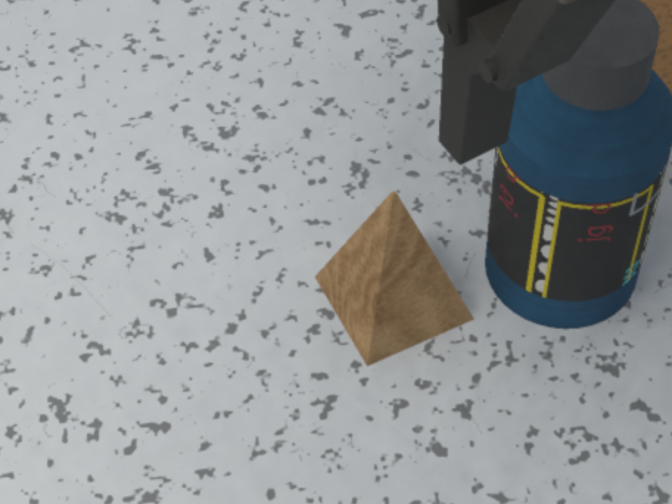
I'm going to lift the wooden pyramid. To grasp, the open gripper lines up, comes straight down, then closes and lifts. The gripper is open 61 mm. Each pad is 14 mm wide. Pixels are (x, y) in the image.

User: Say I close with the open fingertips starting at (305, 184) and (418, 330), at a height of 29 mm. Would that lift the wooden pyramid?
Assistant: Yes.
